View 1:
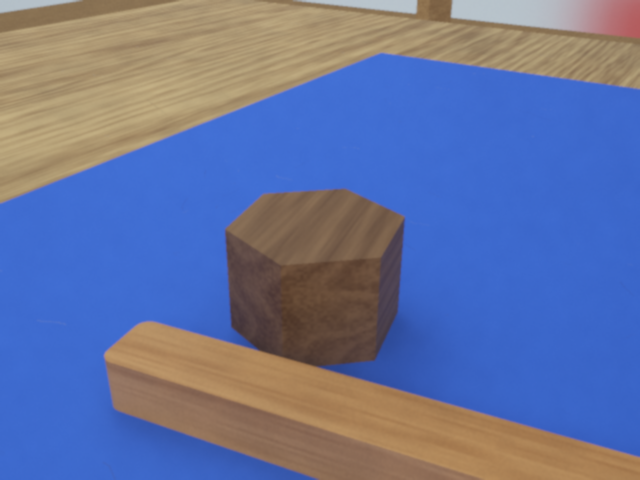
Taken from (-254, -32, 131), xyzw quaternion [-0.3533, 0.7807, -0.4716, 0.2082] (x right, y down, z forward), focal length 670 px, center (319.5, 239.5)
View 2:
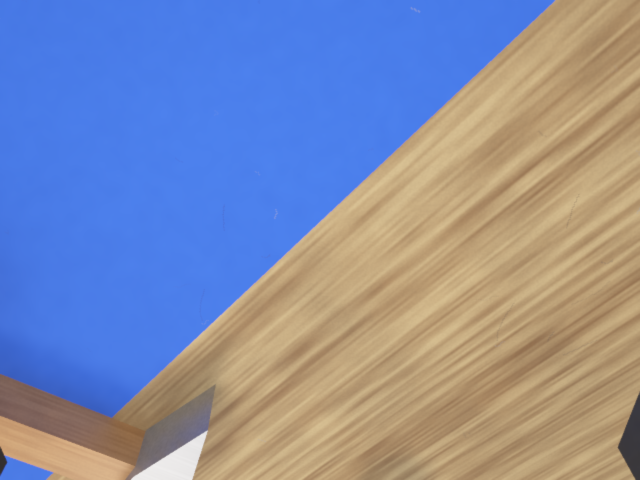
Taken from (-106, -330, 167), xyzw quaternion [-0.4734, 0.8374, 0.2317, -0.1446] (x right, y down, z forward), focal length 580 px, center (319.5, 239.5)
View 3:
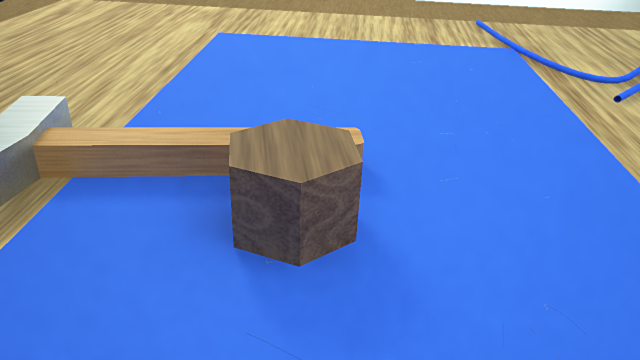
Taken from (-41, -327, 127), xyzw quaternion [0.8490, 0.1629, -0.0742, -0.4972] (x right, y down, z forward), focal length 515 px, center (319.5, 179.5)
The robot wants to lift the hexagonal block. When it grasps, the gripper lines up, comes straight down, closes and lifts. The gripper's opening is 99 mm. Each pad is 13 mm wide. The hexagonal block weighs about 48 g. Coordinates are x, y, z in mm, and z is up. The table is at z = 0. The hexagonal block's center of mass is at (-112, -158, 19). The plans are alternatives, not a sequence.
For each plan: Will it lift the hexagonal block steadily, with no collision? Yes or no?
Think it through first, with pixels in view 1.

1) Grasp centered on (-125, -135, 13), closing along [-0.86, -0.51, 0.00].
Open fingertips: (143, 301) and (455, 362)
Their height above the table: 13 mm
Way in: clear.
The fingers overlap it by 24 mm from their tips.
They meet a corner or a slope.
That's too steep for friction to hold.
Answer: No

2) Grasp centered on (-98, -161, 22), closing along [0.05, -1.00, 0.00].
Open fingertips: (173, 299) and (390, 204)
Their height above the table: 22 mm
Way in: clear.
The fingers overlap it by 15 mm from their tips.
Width at the pads: 50 mm
Once gripped, the pads press on it head-on.
Weight: about 48 g
Center of mass: (316, 273), 14 mm horizontally from the middle of where it's gripped
The pads can hold that.
Answer: Yes
